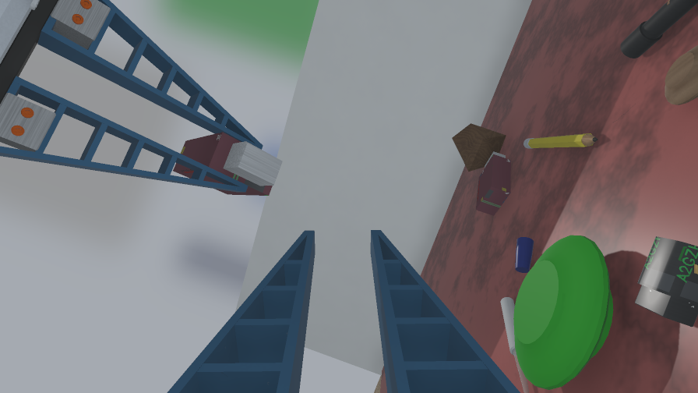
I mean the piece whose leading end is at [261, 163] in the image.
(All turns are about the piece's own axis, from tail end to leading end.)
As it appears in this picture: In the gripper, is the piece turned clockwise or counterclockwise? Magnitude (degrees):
0°
